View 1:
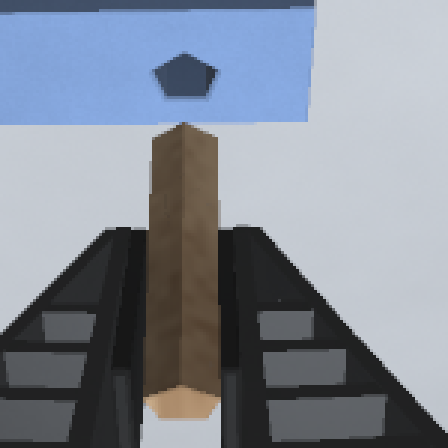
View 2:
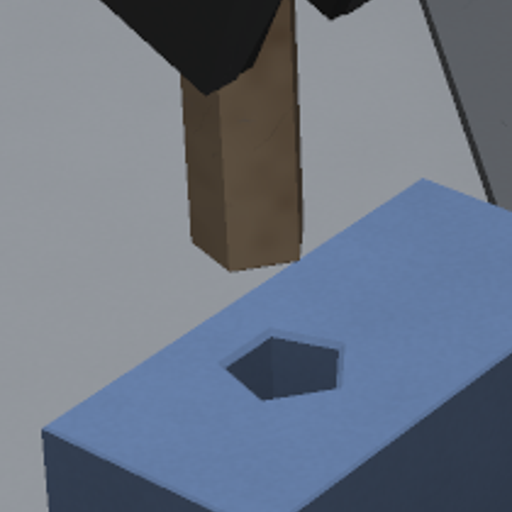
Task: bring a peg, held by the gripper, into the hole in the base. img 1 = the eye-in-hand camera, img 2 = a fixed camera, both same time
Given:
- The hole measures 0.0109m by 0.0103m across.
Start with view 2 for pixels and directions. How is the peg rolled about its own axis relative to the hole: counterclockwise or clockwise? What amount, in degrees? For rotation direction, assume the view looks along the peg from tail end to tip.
0 degrees
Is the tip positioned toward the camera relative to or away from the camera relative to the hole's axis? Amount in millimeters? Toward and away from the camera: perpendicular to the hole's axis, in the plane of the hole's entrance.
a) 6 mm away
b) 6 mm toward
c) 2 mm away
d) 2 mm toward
c
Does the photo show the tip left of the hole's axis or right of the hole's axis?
Left
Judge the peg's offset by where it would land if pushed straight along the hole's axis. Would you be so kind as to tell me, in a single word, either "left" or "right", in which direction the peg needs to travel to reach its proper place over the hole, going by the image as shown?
right
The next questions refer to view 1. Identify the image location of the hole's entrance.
[185, 79]
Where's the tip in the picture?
[185, 144]
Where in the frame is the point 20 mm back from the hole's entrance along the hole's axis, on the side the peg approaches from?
[184, 168]
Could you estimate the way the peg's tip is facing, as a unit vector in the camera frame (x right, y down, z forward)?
[-0.02, -0.67, 0.75]
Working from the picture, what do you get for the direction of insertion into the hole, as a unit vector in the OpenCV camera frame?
[-0.02, -0.65, 0.76]
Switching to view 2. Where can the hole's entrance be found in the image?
[286, 364]
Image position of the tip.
[252, 244]
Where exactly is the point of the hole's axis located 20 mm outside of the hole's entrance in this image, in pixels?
[282, 172]
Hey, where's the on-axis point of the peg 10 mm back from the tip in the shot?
[247, 145]
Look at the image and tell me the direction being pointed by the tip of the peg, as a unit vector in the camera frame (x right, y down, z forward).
[0.04, 0.80, 0.60]
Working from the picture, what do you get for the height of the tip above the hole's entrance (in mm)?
11
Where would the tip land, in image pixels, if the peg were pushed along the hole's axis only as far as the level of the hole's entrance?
[255, 350]
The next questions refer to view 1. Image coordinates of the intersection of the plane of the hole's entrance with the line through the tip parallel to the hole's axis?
[186, 95]
